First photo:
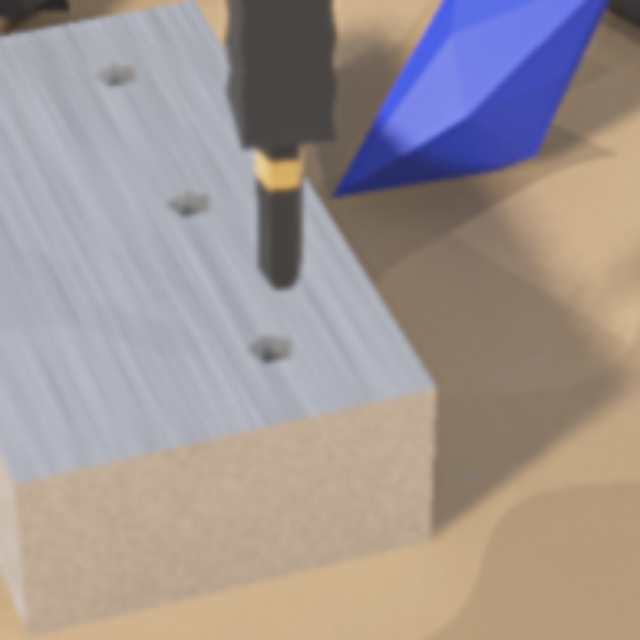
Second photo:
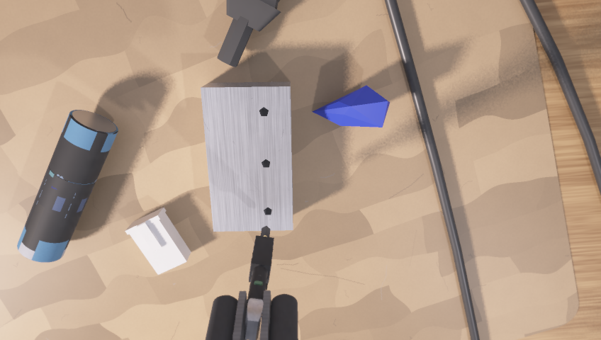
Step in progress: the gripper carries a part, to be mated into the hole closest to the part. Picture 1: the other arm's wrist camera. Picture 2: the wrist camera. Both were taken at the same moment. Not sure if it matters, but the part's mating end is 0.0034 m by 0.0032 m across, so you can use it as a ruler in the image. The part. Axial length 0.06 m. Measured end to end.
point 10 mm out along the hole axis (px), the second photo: (266, 221)
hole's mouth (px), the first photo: (271, 348)
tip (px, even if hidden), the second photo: (266, 228)
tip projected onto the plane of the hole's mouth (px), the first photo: (282, 375)
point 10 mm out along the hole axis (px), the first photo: (270, 241)
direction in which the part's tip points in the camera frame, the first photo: [0.01, 0.70, 0.72]
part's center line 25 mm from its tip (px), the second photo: (261, 261)
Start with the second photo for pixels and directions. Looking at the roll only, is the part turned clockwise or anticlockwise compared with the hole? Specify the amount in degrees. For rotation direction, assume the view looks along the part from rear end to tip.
Can't tell exactly from this view: probably between 26° clockwise and 3° anticlockwise. A closer look or another angle would help.
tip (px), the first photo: (281, 282)
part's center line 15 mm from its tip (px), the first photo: (280, 106)
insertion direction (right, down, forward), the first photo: [0.02, 0.69, 0.72]
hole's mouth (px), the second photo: (268, 211)
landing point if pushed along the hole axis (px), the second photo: (267, 219)
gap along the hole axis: 8.7 mm
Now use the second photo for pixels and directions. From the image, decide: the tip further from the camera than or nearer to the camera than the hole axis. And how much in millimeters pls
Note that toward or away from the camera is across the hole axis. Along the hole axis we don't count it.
further, 3.4 mm
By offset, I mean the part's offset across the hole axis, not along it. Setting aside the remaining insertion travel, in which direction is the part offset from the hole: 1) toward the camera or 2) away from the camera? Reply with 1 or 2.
2
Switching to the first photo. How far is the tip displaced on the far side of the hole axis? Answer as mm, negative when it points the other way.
-3.4
